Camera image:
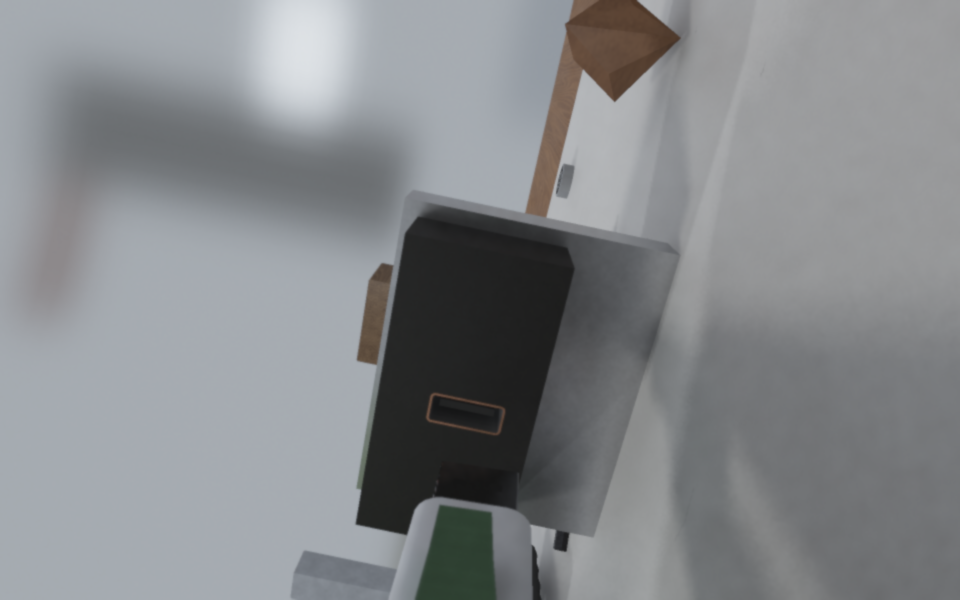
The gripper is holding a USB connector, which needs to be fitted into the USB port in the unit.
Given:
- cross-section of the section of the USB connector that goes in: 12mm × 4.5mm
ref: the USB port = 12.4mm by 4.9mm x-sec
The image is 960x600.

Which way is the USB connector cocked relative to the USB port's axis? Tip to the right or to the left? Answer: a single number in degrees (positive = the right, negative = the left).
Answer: 2
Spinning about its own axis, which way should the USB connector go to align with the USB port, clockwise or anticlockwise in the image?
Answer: It should go clockwise.
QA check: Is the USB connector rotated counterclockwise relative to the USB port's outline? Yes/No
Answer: Yes
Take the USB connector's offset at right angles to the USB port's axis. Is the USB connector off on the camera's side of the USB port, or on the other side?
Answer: the other side
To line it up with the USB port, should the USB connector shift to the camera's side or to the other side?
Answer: the camera's side
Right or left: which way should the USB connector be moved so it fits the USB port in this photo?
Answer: left
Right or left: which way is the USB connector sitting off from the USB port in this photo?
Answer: right
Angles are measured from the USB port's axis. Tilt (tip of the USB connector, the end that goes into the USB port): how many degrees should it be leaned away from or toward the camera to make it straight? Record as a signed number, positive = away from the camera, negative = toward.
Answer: -3°
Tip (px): (478, 478)
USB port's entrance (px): (465, 414)
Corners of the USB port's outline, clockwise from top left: (433, 394), (503, 409), (497, 433), (428, 419)
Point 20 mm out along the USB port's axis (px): (455, 480)
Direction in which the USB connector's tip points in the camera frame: [0.08, -0.24, 0.97]
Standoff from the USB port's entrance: 12.9 mm
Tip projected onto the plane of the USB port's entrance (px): (482, 436)
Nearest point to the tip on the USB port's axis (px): (459, 454)
